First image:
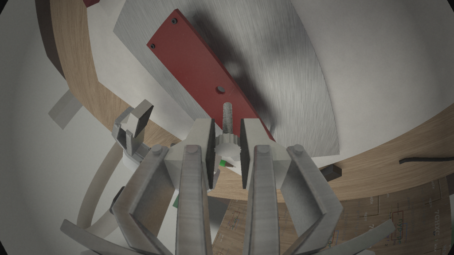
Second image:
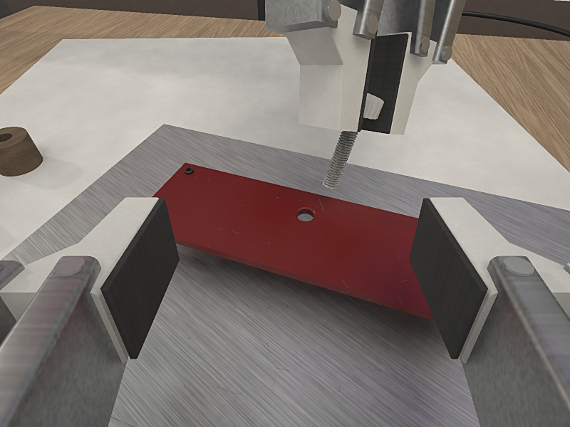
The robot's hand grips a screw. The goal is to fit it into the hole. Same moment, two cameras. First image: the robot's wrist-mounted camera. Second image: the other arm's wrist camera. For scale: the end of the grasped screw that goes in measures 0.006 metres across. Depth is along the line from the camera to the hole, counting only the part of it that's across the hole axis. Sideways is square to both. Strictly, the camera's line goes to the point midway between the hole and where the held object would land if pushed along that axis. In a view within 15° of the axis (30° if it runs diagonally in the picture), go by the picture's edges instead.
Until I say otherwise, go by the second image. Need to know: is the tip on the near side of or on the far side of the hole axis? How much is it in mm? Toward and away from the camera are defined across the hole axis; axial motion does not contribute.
Far side, 5.4 mm

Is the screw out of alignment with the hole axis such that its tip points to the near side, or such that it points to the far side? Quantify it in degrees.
Near side, 16°

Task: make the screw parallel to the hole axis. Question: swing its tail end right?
No

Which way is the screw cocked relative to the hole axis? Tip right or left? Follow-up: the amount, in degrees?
Left, 14°

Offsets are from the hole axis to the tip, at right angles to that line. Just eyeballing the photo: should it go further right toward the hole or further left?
It should go further left.

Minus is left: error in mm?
8.5 mm
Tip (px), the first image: (227, 105)
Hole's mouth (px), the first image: (220, 90)
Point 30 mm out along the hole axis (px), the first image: (201, 120)
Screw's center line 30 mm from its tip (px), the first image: (227, 142)
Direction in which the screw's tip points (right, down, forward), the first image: [0.00, -0.76, 0.65]
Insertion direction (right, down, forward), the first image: [0.35, -0.74, 0.57]
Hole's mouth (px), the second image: (305, 214)
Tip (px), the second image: (329, 185)
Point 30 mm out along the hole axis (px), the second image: (309, 151)
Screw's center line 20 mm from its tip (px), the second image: (347, 137)
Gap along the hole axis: 11.3 mm
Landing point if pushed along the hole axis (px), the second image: (327, 206)
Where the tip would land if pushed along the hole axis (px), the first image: (233, 95)

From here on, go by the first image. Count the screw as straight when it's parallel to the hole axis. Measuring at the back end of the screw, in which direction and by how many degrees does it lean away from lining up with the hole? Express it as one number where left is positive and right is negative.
-17°

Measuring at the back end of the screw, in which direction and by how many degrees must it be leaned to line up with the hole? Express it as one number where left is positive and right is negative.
+17°
